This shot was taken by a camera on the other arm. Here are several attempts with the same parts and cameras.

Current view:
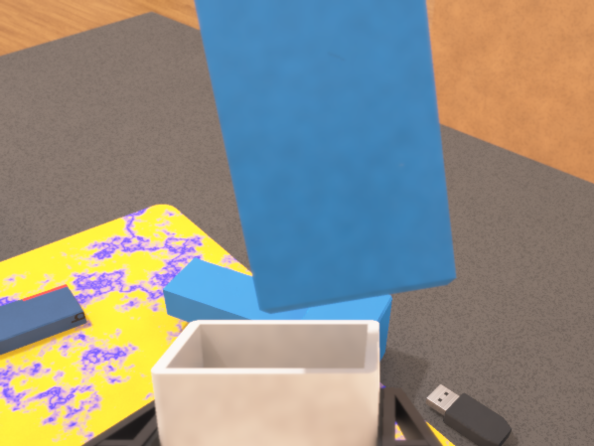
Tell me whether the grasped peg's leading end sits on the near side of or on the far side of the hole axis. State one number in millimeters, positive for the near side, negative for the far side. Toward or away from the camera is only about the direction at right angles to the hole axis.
5.2
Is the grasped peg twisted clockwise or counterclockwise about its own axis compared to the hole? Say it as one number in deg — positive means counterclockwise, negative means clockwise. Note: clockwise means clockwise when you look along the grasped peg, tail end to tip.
6
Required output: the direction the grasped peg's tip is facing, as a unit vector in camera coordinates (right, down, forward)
[0.14, 0.94, 0.31]

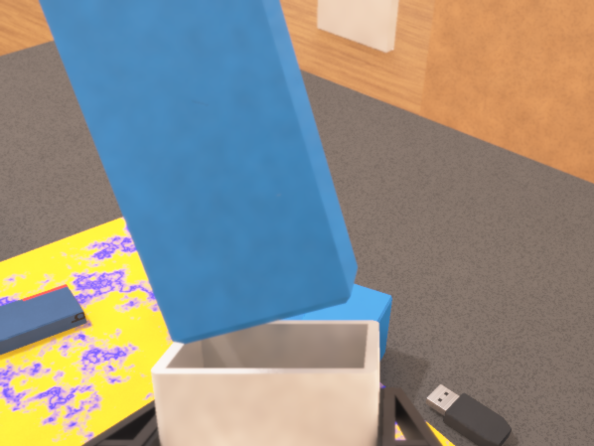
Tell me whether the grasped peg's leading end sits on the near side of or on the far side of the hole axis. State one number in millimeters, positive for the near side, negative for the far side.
-0.3
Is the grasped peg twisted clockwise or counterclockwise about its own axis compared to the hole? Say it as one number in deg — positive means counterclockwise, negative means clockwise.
-1
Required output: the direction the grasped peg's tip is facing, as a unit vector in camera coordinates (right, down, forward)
[0.26, 0.92, 0.28]

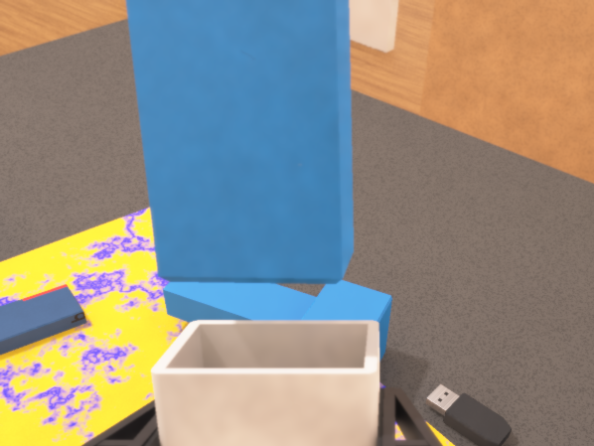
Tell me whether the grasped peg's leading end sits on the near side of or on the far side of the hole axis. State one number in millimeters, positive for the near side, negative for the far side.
-3.5
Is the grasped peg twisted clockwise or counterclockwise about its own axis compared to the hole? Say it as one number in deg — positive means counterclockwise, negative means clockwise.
-3
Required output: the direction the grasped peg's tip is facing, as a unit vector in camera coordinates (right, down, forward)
[0.00, 0.95, 0.32]

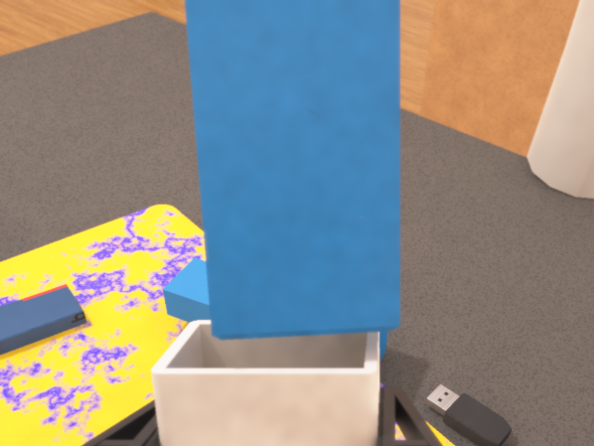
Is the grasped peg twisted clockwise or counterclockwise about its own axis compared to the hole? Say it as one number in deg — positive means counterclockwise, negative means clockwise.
9
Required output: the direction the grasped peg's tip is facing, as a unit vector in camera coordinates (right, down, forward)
[0.00, 0.96, 0.27]

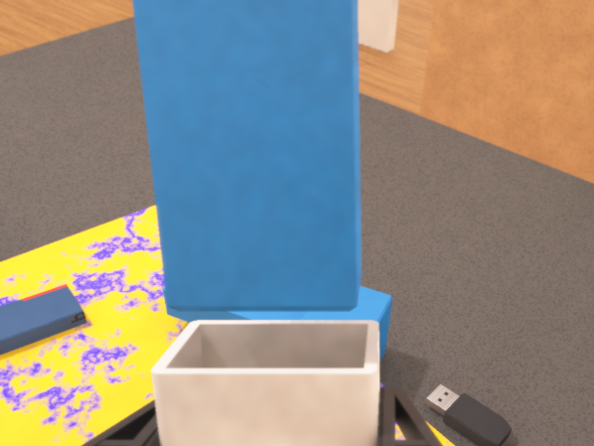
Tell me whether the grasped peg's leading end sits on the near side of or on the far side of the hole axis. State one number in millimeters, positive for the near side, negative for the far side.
-0.1
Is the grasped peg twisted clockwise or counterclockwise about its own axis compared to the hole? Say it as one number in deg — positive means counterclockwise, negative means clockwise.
0
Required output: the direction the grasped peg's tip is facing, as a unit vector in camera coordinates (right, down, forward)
[0.00, 0.95, 0.32]

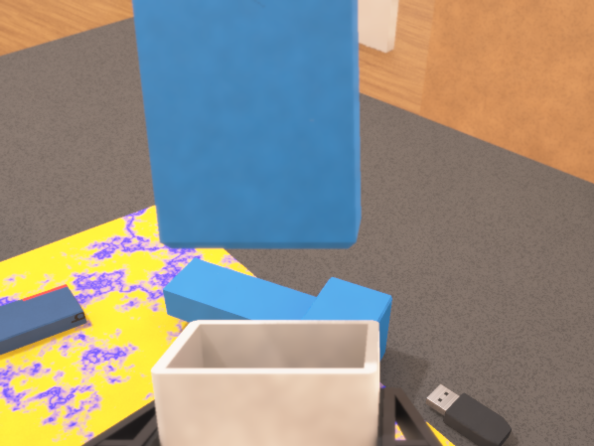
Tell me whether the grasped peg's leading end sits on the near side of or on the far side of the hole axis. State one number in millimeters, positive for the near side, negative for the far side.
0.0
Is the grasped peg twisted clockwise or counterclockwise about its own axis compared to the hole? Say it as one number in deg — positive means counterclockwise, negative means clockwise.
0
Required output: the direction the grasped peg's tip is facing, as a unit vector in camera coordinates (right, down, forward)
[0.00, 0.95, 0.32]

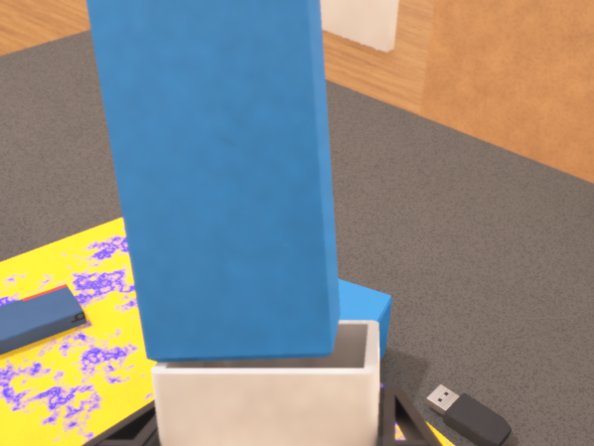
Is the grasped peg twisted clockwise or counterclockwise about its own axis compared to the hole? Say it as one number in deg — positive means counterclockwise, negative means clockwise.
0
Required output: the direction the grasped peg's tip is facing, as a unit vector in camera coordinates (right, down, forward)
[0.04, 0.95, 0.32]

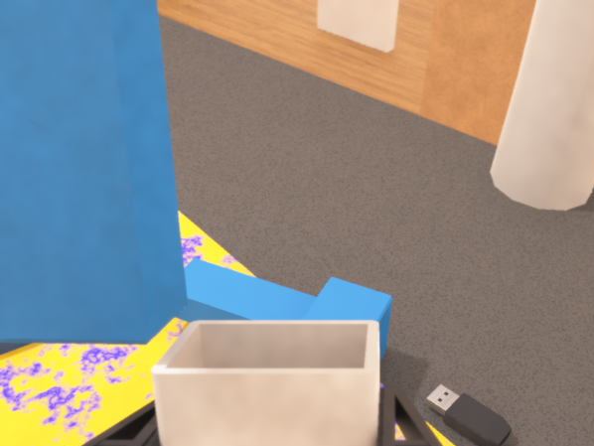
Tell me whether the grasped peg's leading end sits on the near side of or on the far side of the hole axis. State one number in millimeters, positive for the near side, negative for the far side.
-10.3
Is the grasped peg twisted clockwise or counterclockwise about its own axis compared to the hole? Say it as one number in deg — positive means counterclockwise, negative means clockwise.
-2
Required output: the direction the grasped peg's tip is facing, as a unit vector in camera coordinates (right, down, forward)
[0.00, 0.95, 0.32]
